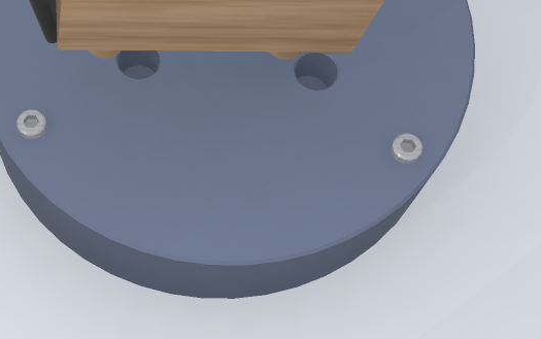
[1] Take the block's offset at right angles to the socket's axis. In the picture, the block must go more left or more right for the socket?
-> More right
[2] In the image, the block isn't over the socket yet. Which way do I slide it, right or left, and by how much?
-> Right, 7.8 mm
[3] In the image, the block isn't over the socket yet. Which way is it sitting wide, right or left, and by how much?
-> Left, 7.8 mm
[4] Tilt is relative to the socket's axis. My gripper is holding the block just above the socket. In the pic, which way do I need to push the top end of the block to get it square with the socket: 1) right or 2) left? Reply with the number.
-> 2
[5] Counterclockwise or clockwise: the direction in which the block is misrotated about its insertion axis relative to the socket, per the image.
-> counterclockwise
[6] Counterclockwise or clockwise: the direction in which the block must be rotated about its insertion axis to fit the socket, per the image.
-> clockwise
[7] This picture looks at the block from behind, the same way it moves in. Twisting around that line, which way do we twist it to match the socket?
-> Clockwise.
